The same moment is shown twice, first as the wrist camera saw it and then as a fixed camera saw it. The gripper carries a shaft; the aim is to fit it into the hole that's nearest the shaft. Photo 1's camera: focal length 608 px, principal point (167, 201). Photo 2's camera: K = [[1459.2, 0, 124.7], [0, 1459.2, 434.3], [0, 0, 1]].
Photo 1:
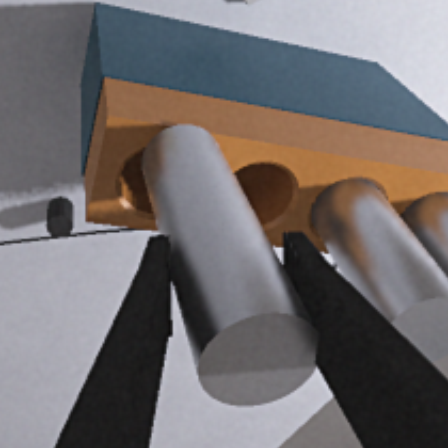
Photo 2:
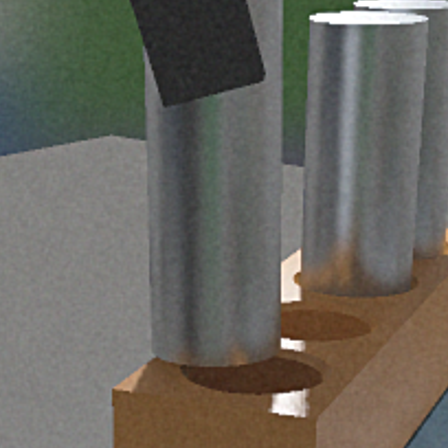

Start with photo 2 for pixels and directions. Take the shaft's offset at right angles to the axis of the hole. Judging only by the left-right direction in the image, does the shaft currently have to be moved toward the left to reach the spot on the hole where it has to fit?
No
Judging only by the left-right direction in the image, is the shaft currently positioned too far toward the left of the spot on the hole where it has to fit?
Yes
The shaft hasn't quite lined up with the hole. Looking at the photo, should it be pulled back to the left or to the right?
It should be pulled back to the right.
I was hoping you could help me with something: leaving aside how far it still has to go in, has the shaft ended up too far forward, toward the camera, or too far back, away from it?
back
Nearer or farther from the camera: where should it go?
nearer
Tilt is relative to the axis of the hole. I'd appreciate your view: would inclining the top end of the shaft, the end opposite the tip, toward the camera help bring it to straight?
Yes
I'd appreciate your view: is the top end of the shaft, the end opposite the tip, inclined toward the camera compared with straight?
No
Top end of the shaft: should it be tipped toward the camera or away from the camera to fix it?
toward
